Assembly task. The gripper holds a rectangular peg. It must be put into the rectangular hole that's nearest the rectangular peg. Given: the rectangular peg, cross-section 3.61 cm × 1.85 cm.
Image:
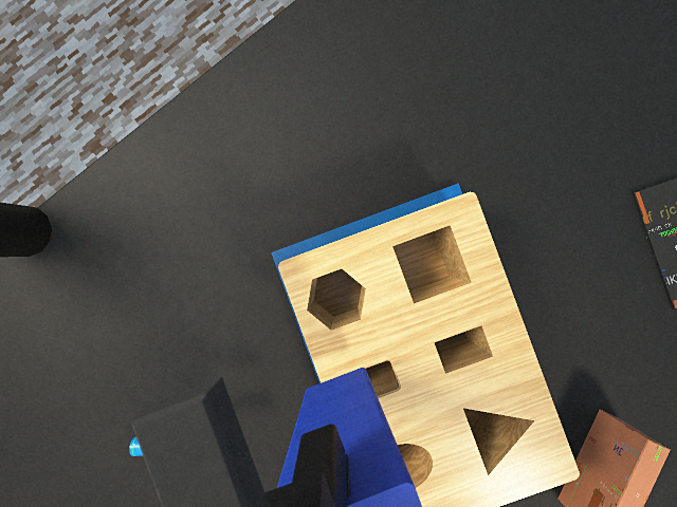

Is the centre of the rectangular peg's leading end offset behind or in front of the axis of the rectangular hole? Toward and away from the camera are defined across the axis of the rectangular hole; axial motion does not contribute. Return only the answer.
in front
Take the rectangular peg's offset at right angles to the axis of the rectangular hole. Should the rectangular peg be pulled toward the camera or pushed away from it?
pushed
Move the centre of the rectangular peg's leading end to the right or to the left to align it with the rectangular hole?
right
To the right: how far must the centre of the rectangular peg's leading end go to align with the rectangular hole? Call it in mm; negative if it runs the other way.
16
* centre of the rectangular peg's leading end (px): (340, 393)
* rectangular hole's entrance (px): (367, 384)
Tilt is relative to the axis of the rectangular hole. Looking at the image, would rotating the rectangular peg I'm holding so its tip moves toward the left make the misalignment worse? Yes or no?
Yes
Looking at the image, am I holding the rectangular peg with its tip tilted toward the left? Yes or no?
Yes
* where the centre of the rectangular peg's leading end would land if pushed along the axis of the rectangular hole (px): (341, 378)
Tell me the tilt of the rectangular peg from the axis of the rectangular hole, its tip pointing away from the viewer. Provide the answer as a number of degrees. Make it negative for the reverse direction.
6.2
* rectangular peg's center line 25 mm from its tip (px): (341, 407)
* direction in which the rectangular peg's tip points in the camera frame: [-0.01, 0.11, 0.99]
